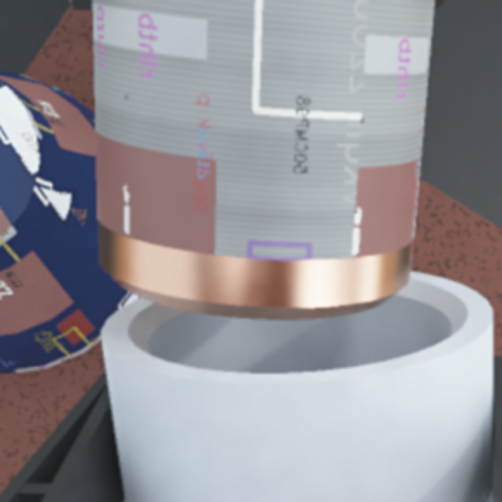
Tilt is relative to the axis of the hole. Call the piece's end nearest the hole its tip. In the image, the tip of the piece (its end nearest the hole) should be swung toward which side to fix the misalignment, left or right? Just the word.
right
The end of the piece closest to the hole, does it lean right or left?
It leans left.
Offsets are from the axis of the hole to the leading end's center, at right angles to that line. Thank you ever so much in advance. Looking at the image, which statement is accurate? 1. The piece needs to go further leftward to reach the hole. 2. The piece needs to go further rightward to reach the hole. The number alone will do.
2
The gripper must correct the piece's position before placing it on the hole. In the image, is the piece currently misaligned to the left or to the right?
To the left
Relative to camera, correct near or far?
Far
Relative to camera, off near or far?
Near
